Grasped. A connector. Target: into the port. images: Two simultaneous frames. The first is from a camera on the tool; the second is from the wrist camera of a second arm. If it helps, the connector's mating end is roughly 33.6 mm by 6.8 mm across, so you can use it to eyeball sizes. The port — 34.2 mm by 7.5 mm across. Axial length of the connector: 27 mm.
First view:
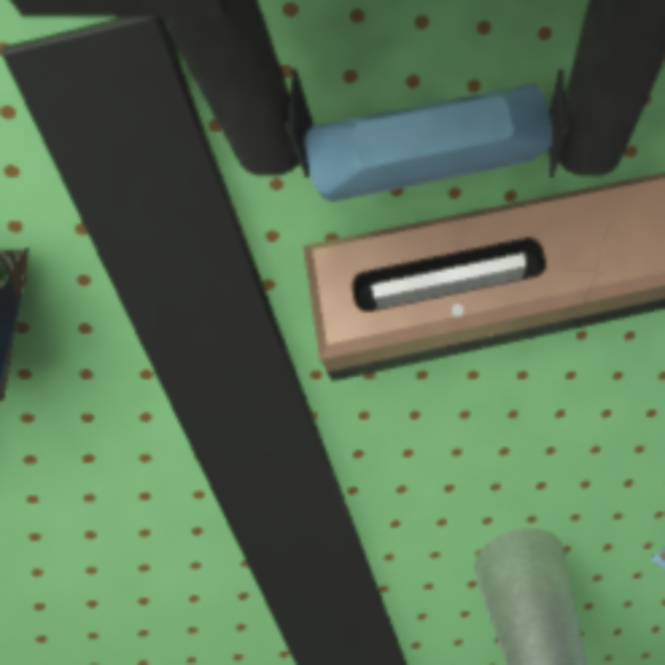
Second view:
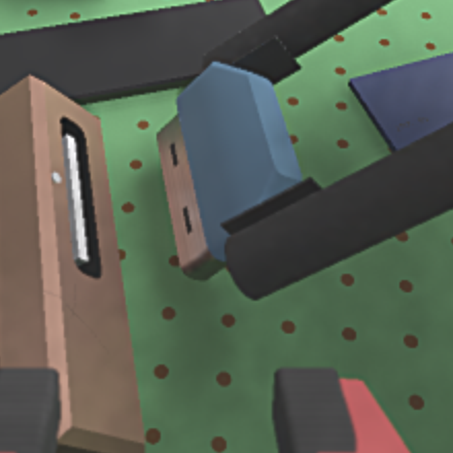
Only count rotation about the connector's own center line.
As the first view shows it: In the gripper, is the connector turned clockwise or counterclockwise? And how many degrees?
counterclockwise, 12°

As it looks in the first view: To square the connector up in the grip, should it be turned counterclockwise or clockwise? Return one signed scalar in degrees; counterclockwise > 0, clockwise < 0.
-12

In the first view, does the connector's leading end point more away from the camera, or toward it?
away

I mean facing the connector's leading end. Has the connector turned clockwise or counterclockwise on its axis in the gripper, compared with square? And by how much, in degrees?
clockwise, 12°

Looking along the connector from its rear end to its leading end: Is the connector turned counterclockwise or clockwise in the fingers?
counterclockwise
